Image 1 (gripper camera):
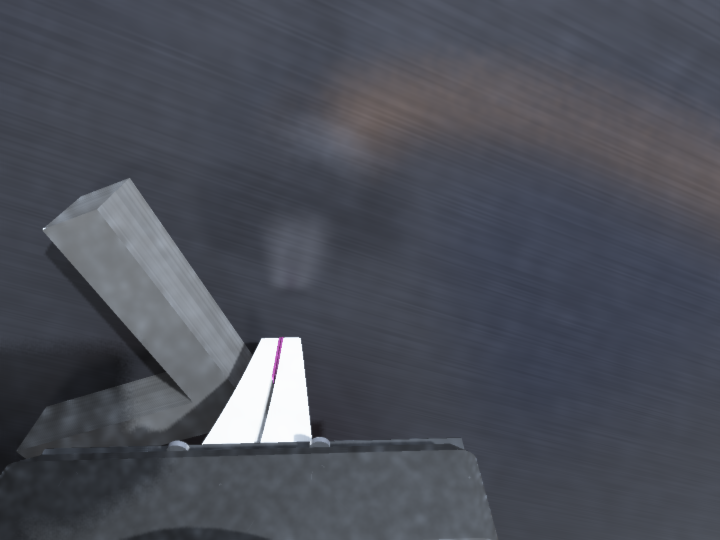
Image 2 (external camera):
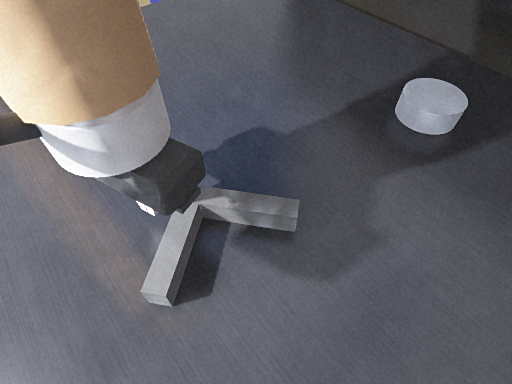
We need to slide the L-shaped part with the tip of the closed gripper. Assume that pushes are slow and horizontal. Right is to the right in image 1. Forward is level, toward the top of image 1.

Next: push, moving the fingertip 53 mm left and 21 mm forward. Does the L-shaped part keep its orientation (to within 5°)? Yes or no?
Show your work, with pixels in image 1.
The push goes from [281, 341] to [115, 296].
In image 1, it goes mostly left.
The center of mass is at [152, 368]. Projected to the push's height, it's at [149, 375].
The push's line passes above the center of mass.
Pushing left, above the center of mass, turns it counterclockwise.
Answer: No
